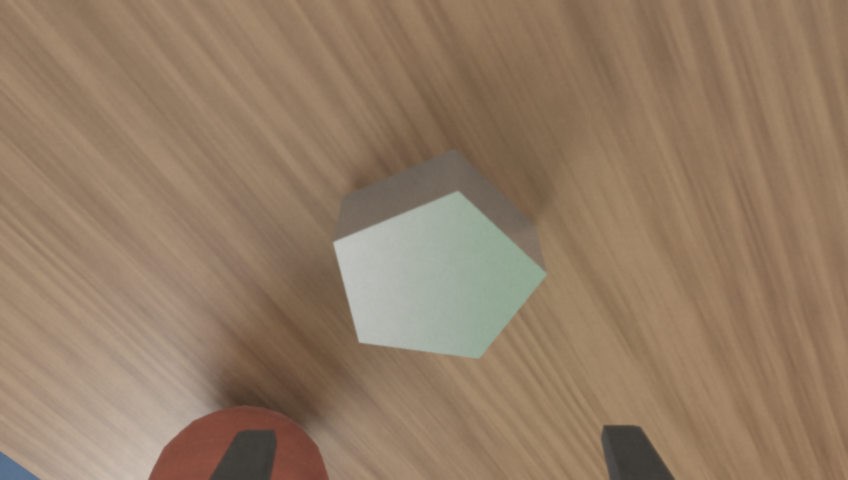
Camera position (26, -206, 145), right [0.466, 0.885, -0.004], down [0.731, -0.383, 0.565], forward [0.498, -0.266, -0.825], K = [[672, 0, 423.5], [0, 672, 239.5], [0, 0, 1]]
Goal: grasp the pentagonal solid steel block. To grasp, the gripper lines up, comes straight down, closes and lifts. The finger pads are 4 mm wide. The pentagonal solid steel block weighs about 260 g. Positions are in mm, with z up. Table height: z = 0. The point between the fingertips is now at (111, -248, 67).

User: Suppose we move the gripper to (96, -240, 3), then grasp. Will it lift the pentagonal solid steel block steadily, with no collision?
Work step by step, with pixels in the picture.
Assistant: Open fingertips: (315, 174) and (554, 170)
Their height above the table: 3 mm
Way in: clear.
The fingers overlap it by 17 mm from their tips.
They only catch its edge, so the first finger pushes it aside.
Answer: No

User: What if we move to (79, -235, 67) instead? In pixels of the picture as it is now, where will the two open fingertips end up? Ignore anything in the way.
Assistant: (224, 282) and (614, 275)

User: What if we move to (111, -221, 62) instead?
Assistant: (411, 364) and (748, 360)

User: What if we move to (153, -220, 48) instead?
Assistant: (508, 442) and (770, 438)

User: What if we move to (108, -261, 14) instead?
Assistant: (266, 269) and (501, 265)
